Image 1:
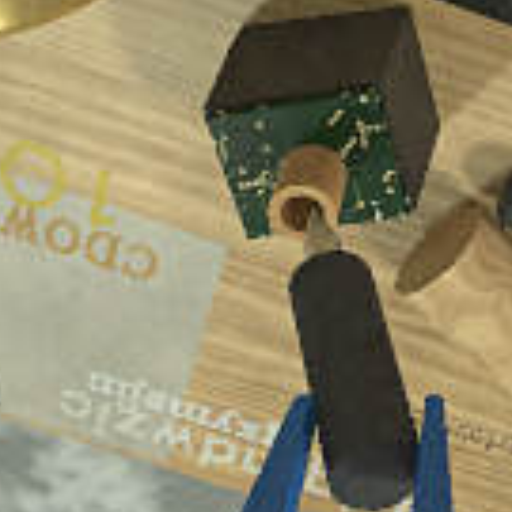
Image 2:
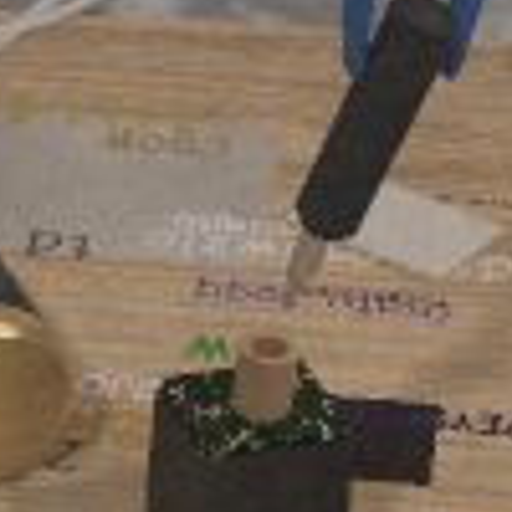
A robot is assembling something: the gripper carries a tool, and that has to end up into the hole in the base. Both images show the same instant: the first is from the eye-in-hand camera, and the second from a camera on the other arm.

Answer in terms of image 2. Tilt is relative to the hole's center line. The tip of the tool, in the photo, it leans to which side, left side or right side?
left

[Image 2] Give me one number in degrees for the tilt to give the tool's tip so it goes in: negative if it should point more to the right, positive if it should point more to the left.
-16°

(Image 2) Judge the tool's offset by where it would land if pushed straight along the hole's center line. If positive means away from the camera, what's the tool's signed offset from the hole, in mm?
+5.1 mm

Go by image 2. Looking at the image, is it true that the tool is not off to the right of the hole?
No

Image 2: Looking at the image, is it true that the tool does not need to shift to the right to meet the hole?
Yes

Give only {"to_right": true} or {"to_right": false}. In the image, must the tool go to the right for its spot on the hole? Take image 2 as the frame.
{"to_right": false}
